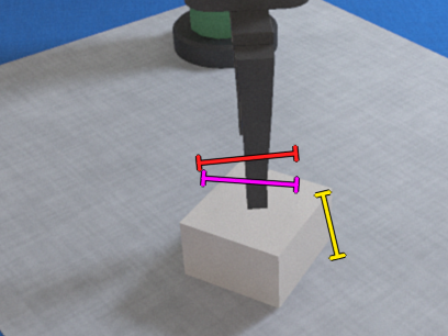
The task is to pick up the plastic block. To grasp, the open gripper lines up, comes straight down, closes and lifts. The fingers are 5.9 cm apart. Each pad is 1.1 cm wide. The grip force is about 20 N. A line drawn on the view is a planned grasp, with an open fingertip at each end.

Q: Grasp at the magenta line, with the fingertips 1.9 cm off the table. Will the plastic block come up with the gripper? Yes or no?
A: No
